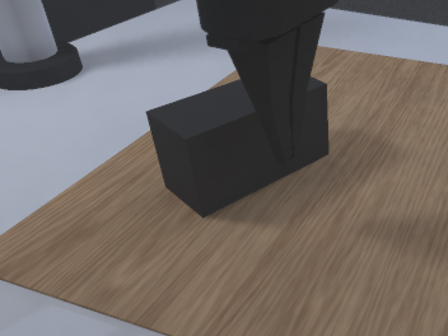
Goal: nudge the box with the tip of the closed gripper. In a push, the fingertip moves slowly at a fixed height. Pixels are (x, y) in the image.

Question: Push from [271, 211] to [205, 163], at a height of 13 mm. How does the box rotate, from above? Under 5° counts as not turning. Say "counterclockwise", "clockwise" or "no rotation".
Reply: clockwise
